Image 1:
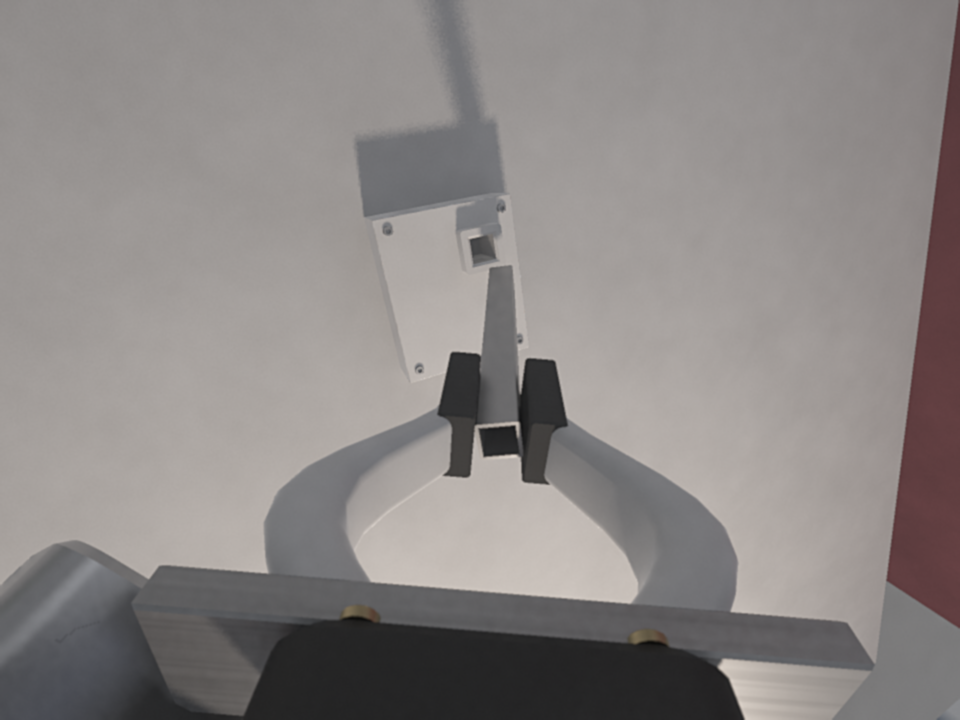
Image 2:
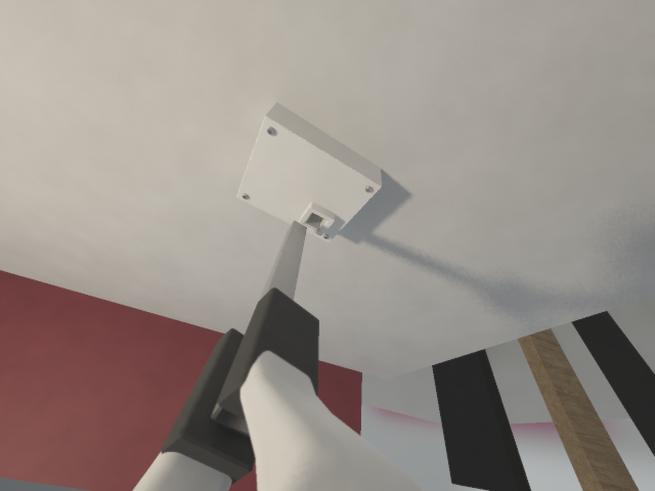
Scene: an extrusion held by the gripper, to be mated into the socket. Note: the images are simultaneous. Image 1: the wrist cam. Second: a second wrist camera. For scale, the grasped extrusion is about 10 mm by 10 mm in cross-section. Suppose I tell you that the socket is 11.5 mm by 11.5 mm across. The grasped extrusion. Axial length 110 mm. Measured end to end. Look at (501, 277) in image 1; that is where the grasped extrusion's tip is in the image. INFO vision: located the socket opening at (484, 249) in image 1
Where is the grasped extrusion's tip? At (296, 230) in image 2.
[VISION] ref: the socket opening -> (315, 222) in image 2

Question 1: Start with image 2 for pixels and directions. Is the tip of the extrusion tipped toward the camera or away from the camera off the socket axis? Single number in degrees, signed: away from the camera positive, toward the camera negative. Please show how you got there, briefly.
If it were straight, the extrusion would be seen about 47° from end-on
It's seen about 21° from end-on
Its back end leans 47 - 21 = 26° toward the camera, so its tip points away from the camera
Answer: 26
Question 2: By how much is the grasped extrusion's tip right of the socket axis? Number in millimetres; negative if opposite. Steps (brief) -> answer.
Tip at (296, 230), socket at (315, 222)
Gap along the axis ≈ 13.1 mm
Pushed straight in, it lands at (301, 216)
Its miss has a component of 15.9 px left
Scale that way ≈ 1.46 px/mm
Offset = 15.9 / 1.46 = 10.9 mm
Answer: -10.9
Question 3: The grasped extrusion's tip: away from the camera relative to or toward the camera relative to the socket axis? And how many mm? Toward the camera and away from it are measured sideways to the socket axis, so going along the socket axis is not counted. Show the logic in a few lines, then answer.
Image 2: tip at (296, 230), socket at (315, 222)
Image 1: tip at (501, 277), socket at (484, 249)
Let g be the gap along the axis, d the offset away from image 2's camera, and s the offset to the right in image 2
s ≈ -10.9 mm
In image 2 it looks 7.5 mm out along the axis: 0.69 g + 0.72 d + 0.04 s = 7.5
In image 1 it looks 9.1 mm across the axis (down is positive): -0.68 d - 0.73 s = 9.1
Solving: g = 13.3 mm, d = -1.7 mm
Answer: 1.7 mm toward
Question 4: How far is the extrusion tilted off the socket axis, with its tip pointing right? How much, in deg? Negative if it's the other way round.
-1
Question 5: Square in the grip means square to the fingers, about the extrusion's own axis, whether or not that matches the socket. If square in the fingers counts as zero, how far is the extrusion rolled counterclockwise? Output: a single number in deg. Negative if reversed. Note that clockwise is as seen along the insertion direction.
12
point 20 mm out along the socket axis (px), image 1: (502, 254)
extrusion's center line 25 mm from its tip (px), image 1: (501, 298)
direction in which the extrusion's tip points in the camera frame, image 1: [0.04, -0.47, 0.88]
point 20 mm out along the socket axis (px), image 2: (310, 243)
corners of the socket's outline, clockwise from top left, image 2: (312, 213), (327, 221), (319, 231), (304, 223)
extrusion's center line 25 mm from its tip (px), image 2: (292, 245)
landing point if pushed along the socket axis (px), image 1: (490, 272)
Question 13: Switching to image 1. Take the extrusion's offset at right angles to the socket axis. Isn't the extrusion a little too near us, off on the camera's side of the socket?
No
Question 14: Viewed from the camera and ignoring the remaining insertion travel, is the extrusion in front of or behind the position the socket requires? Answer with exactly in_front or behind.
behind
